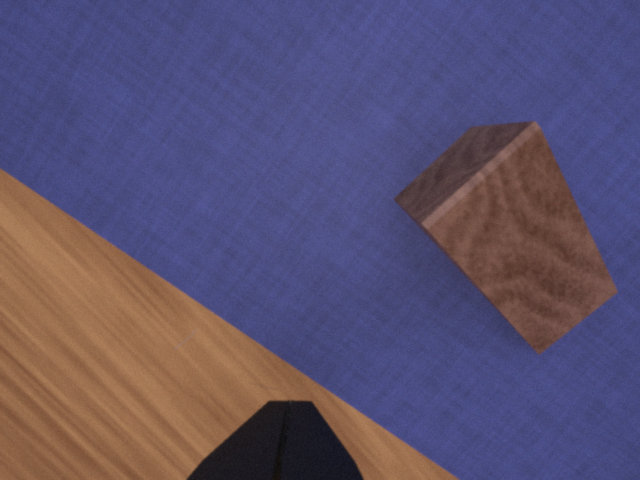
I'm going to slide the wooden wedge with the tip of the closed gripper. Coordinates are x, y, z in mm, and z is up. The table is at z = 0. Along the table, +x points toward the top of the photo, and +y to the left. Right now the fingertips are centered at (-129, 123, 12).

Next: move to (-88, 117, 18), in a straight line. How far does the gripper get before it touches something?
All the way

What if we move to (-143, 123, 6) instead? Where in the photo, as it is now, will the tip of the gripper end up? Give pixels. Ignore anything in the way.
(292, 435)

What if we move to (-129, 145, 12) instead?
(221, 411)

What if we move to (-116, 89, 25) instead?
(408, 399)
